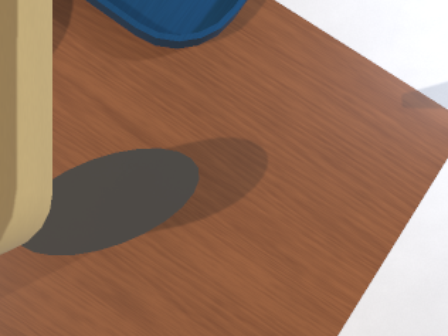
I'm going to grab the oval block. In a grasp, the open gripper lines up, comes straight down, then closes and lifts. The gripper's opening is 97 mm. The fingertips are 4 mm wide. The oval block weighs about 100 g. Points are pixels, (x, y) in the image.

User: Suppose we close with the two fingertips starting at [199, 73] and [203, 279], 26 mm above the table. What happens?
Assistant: A finger catches its edge, and pushes it aside.
